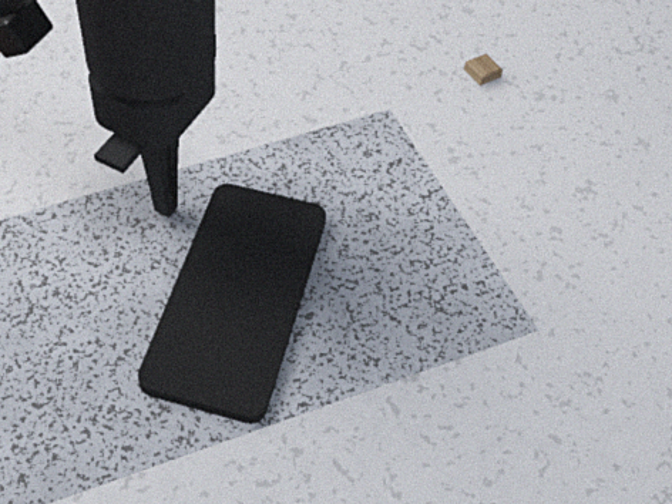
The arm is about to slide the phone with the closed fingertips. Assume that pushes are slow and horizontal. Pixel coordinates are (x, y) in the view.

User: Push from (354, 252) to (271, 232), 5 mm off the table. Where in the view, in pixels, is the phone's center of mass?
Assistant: (237, 293)

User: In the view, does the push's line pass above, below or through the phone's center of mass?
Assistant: Above it

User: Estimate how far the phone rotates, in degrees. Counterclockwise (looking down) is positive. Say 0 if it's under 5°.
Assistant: 20
